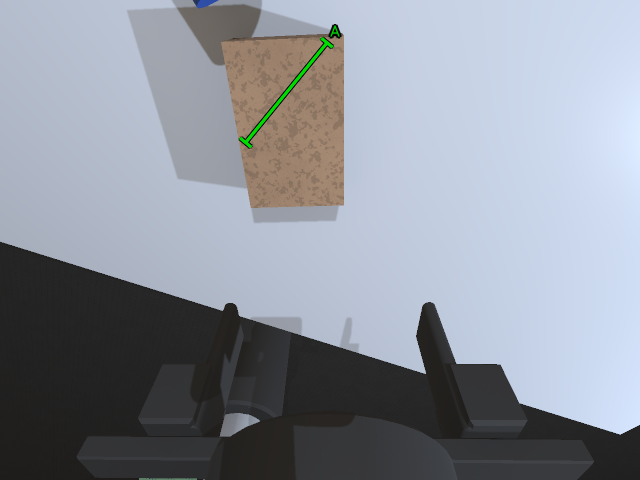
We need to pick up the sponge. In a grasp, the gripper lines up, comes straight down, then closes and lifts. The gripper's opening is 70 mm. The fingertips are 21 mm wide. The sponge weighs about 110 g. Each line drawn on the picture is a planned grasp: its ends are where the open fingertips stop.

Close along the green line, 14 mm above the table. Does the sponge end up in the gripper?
No
